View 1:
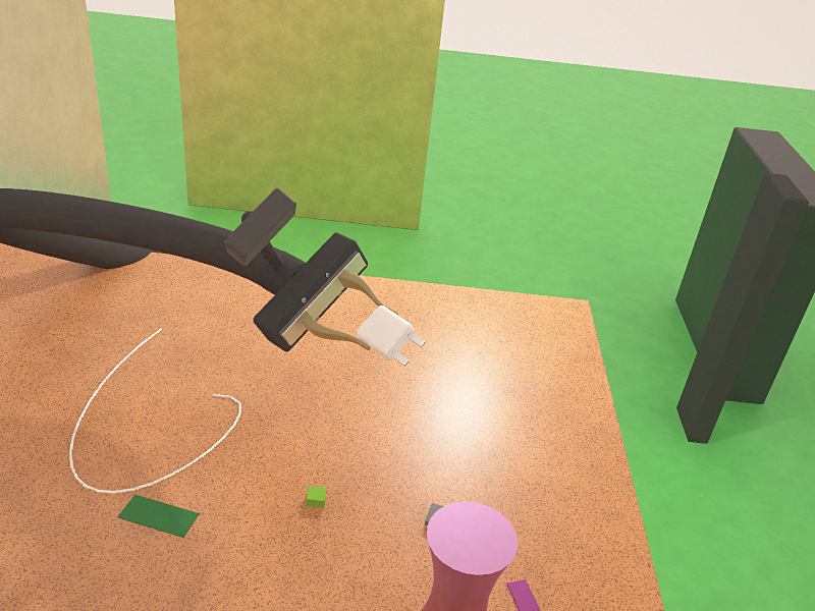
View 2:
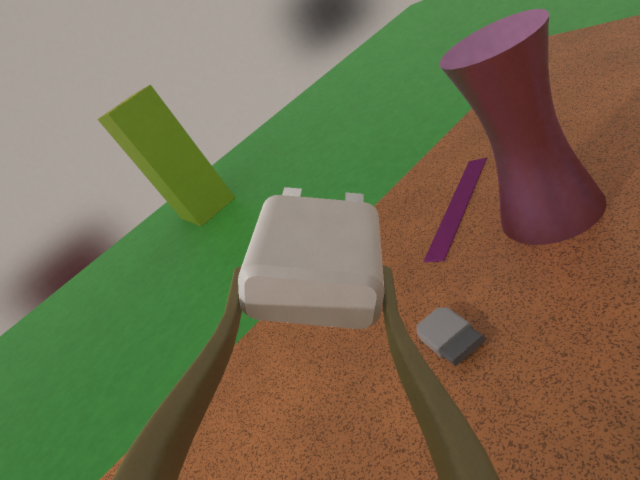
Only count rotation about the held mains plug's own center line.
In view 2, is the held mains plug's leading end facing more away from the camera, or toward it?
away
